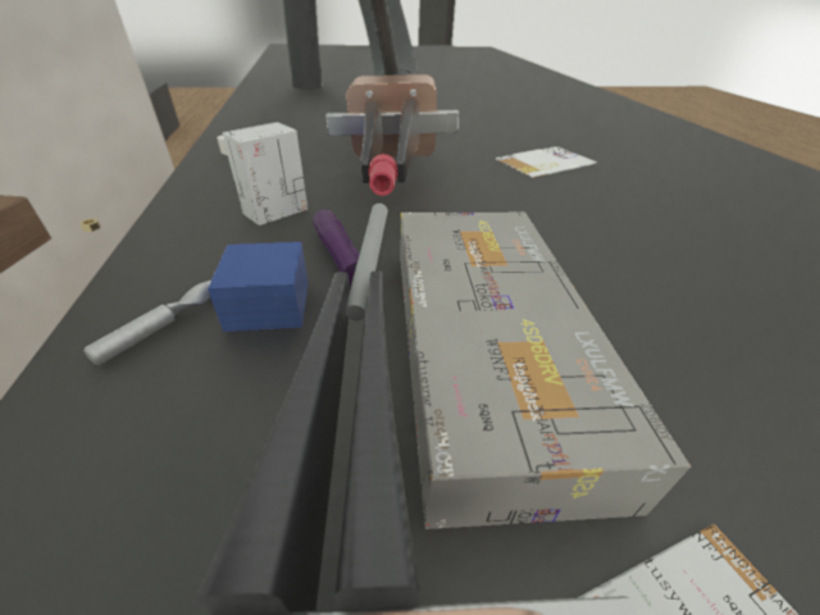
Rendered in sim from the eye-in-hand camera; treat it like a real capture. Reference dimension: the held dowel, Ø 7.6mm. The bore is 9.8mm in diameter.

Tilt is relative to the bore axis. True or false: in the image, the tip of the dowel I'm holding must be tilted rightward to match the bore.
False
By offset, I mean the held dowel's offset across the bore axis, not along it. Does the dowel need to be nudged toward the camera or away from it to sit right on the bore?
Toward it
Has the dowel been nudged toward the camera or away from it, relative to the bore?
Away from it
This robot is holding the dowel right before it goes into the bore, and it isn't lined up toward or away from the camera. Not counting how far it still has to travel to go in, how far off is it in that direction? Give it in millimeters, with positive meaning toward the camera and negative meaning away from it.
-2 mm
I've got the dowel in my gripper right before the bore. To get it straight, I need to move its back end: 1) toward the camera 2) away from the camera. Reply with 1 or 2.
1
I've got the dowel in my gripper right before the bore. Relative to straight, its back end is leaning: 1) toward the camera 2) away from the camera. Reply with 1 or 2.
2
